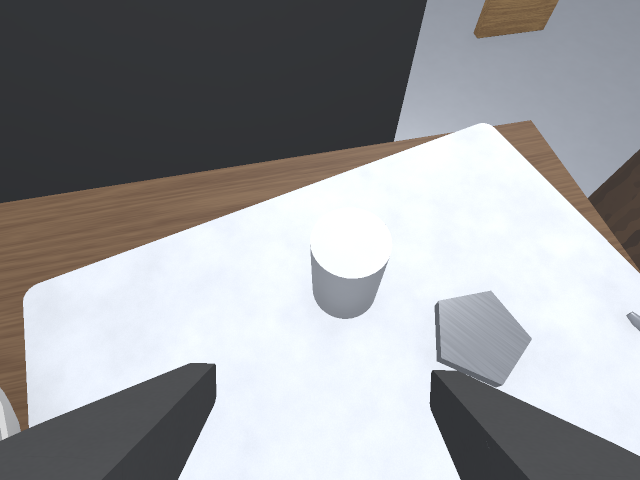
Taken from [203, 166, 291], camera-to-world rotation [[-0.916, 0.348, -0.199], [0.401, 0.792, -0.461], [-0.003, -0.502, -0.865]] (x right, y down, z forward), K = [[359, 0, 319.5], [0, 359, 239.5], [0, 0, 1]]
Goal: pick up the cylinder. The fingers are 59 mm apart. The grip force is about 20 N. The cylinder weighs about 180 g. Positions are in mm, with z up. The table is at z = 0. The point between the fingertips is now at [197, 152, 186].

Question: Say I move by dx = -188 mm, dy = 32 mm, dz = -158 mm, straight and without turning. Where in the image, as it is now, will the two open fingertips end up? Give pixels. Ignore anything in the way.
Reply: [536, 348] and [619, 350]

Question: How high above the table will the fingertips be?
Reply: 27 mm

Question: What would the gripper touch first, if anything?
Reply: Nothing
